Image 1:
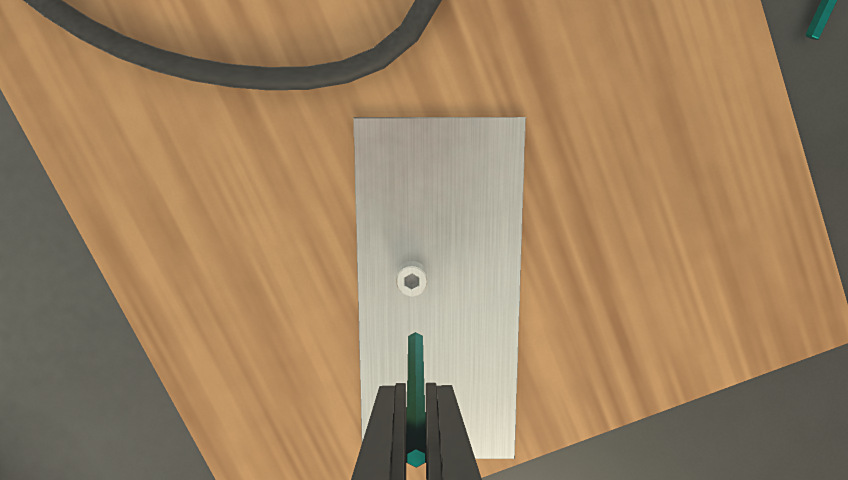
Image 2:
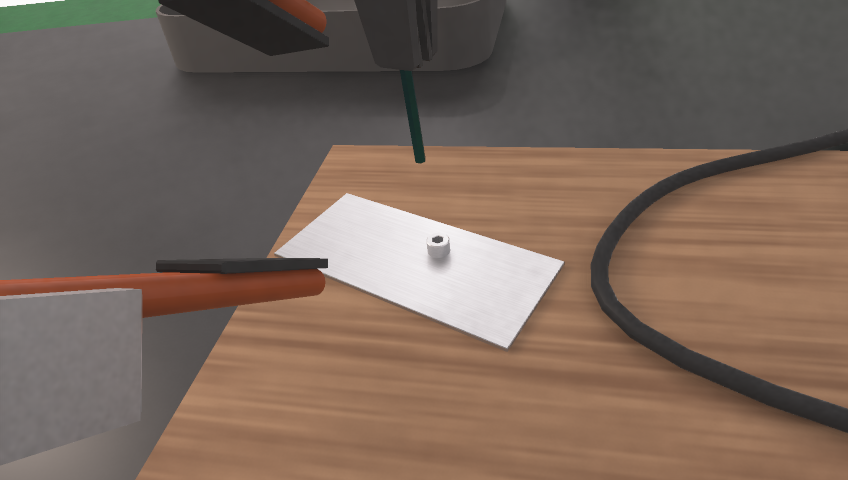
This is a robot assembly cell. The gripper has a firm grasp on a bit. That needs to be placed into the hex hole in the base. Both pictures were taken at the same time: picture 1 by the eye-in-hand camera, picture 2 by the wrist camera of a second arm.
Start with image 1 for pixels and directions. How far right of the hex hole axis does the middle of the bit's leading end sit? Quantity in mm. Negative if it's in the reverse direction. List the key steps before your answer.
Tip at [415, 339], hex hole at [411, 281]
Gap along the axis ≈ 37.7 mm
Pushed straight in, it lands at [416, 291]
Its miss has a component of 5.5 px right
Scale that way ≈ 3.29 px/mm
Offset = 5.5 / 3.29 = 1.7 mm
Answer: 1.7
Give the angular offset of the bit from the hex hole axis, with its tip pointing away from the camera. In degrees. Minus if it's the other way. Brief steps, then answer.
Tip at [415, 339]
50 mm back along its center line: [416, 456]
If it were straight, that would be at [412, 444]
The difference has a component of 11.6 px away from the camera
At about 4.92 px/mm, that's 11.6 / 4.92 = 2.4 mm
Its back end leans asin(2.4 / 50) = 3° that way, so its tip points towards the camera
Answer: -3
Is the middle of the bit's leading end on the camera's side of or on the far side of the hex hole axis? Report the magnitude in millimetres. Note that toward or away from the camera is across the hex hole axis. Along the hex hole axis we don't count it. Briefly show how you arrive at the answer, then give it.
Image 1: tip at [415, 339], hex hole at [411, 281]
Image 2: tip at [420, 161], hex hole at [437, 239]
Let g be the gap along the axis, d the offset away from image 1's camera, and s the offset to the right in image 1
s ≈ 1.7 mm
In image 1 it looks 14.4 mm out along the axis: 0.3 g + 0.95 d - 0.01 s = 14.4
In image 2 it looks 29.8 mm out along the axis: 0.78 g + 0.38 d - 0.49 s = 29.8
Solving: g = 37.7 mm, d = 3.3 mm
Answer: far side, 3.3 mm
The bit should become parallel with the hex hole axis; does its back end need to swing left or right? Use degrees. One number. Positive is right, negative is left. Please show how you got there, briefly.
Tip at [415, 339]
50 mm back along its center line: [416, 456]
If it were straight, that would be at [412, 444]
The difference has a component of 4.1 px right
At about 5.48 px/mm, that's 4.1 / 5.48 = 0.7 mm
Its back end leans asin(0.7 / 50) = 1° that way, so its tip points left
Answer: -1
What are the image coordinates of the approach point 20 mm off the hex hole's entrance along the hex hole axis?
[410, 303]
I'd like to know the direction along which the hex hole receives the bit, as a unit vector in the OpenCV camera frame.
[0.00, -0.24, 0.97]
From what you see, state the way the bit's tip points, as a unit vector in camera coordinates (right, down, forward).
[-0.01, -0.28, 0.96]
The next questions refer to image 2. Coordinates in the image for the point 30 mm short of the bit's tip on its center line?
[408, 85]
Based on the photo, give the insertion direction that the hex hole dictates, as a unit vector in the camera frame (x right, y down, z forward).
[0.09, 0.77, 0.63]
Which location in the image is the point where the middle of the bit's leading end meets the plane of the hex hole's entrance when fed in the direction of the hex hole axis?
[429, 239]
